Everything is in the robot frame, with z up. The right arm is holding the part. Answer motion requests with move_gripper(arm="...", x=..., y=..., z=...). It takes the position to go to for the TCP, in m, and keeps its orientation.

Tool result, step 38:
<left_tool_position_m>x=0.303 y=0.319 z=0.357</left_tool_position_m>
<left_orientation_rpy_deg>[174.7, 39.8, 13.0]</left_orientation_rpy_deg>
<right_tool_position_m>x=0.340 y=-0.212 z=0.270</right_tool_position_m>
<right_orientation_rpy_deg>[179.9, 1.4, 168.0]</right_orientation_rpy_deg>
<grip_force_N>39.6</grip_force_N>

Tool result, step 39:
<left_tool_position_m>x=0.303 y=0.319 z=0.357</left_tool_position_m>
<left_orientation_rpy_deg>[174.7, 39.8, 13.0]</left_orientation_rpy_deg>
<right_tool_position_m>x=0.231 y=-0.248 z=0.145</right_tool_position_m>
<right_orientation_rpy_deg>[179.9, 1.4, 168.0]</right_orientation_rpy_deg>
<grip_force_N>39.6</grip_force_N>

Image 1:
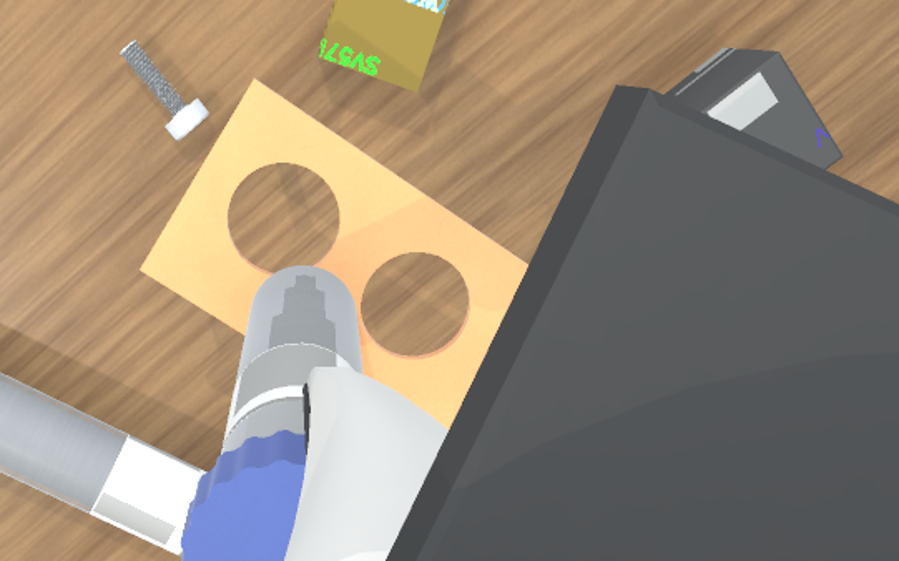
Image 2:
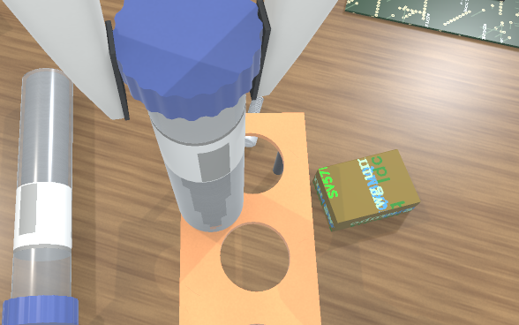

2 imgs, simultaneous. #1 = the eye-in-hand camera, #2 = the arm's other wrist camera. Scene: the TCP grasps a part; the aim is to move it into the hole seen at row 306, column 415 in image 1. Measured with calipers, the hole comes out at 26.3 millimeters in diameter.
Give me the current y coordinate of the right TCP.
-0.248

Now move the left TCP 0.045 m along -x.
move_gripper(arm="left", x=0.258, y=0.319, z=0.357)
